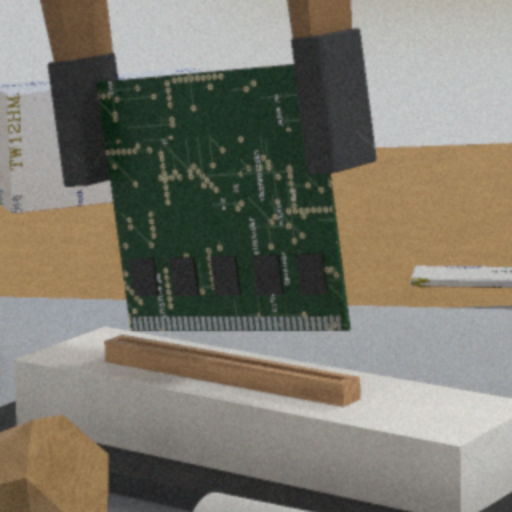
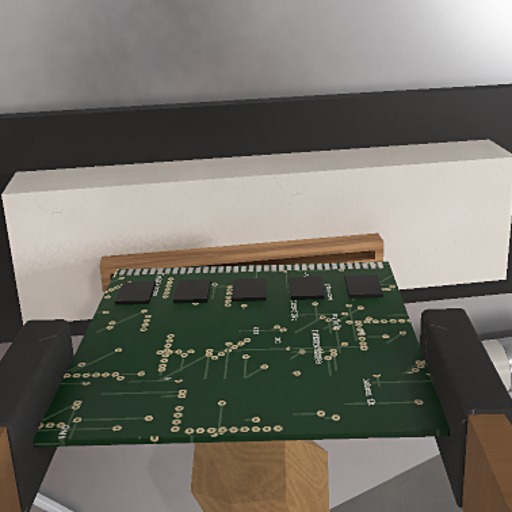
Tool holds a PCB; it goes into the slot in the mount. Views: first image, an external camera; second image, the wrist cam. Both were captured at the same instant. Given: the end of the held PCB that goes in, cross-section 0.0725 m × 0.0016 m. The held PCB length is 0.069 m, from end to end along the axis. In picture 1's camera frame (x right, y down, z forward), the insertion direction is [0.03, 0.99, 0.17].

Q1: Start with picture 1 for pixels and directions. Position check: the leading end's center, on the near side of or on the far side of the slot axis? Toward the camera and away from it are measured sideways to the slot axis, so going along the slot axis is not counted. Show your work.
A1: Picture 1: leading end at (236, 330), slot at (227, 358)
Picture 2: leading end at (252, 267), slot at (245, 266)
Let g be the gap along the axis, d the offset away from picture 1's camera, and s the offset to the right in picture 1
s ≈ 2.6 mm
In picture 1 it looks 7.1 mm out along the axis: 0.96 g + 0.28 d = 7.1
In picture 2 it looks 0.8 mm out along the axis: 0.44 g - 0.8 d - 0.41 s = 0.8
Solving: g = 7.0 mm, d = 1.5 mm
Answer: far side

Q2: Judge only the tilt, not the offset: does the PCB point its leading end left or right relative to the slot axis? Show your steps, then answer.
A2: Leading end at (236, 330)
50 mm back along its center line: (212, 144)
If it were straight, that would be at (231, 145)
The difference has a component of 19.2 px left
At about 3.81 px/mm, that's 19.2 / 3.81 = 5.0 mm
Its tail end leans asin(5.0 / 50) = 6° that way, so its leading end points right
Answer: right

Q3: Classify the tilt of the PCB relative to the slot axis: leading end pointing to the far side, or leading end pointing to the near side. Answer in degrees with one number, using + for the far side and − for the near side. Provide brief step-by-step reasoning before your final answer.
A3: If it were straight, the PCB would be seen about 74° from end-on
It's seen about 80° from end-on
Its tail end leans 80 - 74 = 6° to the far side, so its leading end points to the near side
Answer: -6

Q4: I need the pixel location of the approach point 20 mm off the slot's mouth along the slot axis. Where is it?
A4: (225, 285)

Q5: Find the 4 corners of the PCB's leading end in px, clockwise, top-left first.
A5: (134, 331), (138, 330), (346, 330), (342, 331)

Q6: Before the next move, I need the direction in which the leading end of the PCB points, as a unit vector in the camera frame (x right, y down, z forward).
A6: [0.13, 0.99, 0.07]

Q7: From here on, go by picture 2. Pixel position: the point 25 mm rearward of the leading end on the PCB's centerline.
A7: (249, 313)

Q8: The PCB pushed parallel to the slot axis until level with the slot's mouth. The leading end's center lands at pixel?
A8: (249, 256)

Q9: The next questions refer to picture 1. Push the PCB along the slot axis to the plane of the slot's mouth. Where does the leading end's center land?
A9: (237, 356)

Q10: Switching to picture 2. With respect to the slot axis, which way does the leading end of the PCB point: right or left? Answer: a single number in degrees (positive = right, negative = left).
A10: +8

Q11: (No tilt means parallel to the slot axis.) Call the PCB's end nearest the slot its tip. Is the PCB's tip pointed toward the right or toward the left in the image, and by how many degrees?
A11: Toward the right, 8°

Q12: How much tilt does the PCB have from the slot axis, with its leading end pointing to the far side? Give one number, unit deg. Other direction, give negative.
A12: +2

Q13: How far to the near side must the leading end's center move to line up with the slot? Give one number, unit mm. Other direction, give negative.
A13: -2.5

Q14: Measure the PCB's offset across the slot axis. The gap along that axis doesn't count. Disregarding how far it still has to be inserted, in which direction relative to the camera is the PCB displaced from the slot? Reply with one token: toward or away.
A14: toward
